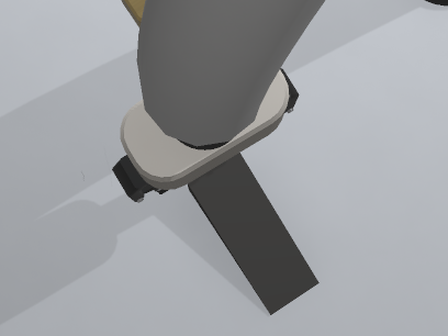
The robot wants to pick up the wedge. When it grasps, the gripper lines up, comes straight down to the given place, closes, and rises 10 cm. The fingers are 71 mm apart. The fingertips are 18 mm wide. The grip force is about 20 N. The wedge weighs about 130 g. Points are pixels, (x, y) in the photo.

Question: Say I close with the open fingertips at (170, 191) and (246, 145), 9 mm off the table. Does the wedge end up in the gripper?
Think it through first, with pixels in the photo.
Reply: Way in: clear.
The fingers overlap it by 39 mm from their tips.
Width at the pads: 45 mm
Once gripped, the pads press on it head-on.
Weight: about 130 g
Center of mass: (241, 216), 42 mm horizontally from the middle of where it's gripped
The pads can hold that.
Answer: Yes.
